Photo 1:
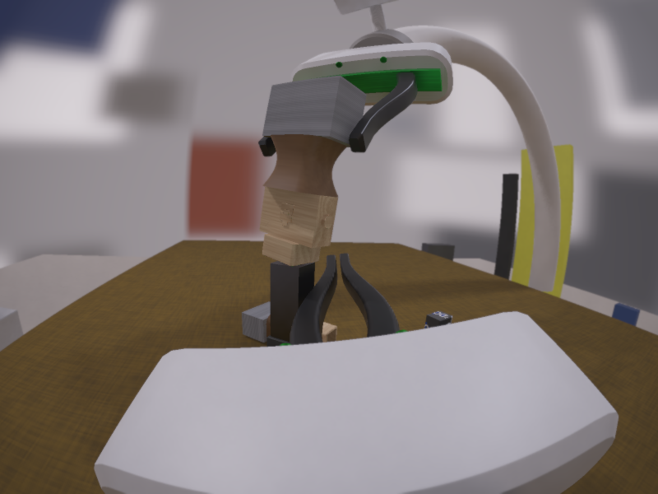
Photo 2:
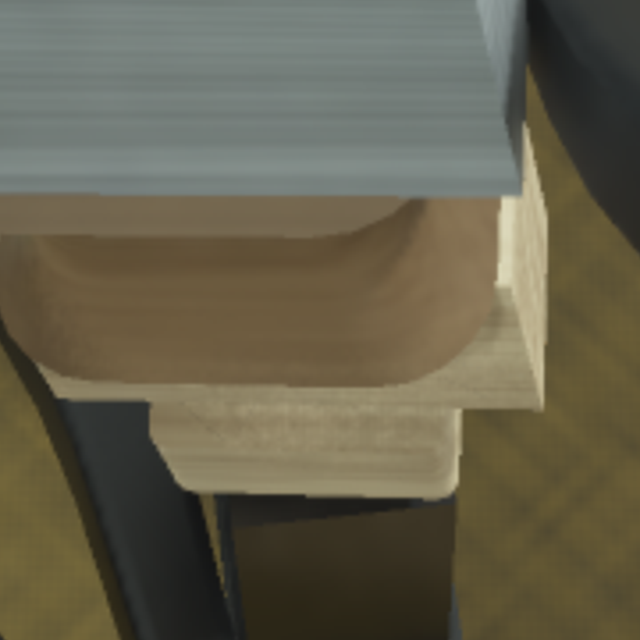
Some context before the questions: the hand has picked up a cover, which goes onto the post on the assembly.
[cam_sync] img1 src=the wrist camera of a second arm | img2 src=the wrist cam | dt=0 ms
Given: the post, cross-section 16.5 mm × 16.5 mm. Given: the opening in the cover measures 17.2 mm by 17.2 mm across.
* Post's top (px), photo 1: [293, 262]
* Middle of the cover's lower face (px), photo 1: [290, 257]
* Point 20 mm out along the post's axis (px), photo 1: [294, 222]
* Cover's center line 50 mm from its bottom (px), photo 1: [306, 155]
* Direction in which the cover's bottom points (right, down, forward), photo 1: [-0.16, 0.96, 0.21]
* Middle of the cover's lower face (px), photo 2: [322, 360]
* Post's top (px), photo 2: [329, 409]
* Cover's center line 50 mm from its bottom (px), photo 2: [199, 68]
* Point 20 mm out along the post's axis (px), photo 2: [325, 307]
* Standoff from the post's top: 2.9 mm
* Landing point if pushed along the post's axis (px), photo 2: [323, 374]
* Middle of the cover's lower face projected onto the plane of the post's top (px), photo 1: [290, 263]

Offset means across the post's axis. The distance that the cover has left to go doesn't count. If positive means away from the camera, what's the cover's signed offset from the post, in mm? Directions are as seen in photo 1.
-2.4 mm

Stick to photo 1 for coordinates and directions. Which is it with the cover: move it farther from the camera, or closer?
Move it farther from the camera, 2.4 mm.

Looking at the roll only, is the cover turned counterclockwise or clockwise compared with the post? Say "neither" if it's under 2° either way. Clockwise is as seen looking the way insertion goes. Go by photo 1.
Clockwise

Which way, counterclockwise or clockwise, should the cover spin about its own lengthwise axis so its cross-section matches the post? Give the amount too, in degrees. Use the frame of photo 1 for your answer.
Counterclockwise, 10.9°

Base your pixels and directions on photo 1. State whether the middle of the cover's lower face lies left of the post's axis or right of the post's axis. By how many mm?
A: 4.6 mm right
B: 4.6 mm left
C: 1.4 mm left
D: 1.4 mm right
C

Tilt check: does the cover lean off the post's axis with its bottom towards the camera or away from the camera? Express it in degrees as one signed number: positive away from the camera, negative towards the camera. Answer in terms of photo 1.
4.4

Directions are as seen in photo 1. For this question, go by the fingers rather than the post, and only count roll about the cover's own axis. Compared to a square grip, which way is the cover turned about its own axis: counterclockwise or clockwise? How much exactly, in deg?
Clockwise, 11.0°

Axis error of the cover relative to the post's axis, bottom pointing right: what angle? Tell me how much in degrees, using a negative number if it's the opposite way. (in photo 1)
-6.1

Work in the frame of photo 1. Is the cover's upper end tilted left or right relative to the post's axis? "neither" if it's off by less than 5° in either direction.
Right

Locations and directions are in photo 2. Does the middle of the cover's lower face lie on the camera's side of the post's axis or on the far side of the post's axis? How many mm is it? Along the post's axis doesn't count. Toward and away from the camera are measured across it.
Far side, 2.7 mm

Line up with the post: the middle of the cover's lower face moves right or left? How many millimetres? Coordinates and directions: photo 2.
Right, 0.3 mm
